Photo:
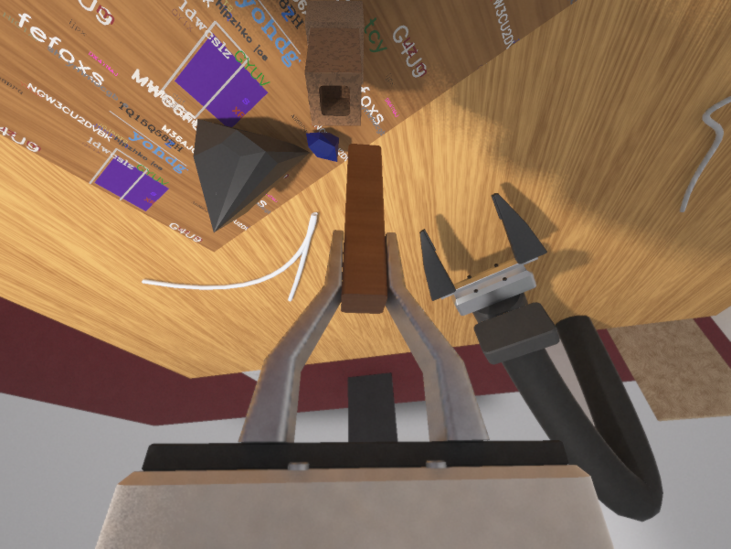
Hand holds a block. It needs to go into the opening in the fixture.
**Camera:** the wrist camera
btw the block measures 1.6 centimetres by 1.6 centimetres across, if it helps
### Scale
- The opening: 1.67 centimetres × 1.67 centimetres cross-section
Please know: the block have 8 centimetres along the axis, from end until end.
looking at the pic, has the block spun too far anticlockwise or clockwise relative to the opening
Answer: clockwise

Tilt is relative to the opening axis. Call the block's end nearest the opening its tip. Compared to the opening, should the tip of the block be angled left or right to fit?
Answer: Left.

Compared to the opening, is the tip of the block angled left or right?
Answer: Right.

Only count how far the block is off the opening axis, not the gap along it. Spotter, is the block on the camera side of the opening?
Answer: No

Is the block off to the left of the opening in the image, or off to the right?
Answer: It's off to the right.

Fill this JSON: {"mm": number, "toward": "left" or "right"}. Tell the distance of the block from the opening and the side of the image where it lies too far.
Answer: {"mm": 14.8, "toward": "right"}

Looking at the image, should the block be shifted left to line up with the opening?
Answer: Yes
